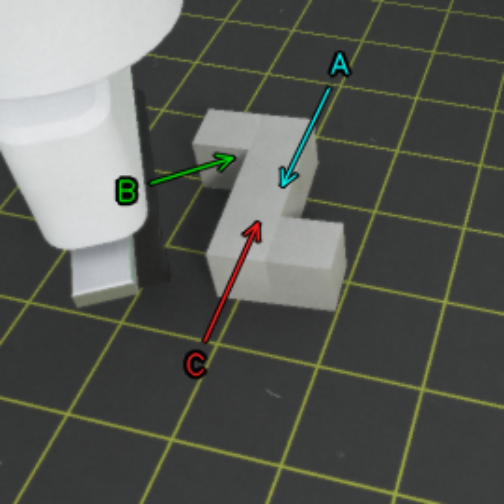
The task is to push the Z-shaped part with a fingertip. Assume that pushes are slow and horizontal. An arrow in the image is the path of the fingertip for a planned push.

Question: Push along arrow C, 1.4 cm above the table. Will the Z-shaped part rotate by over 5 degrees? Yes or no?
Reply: No
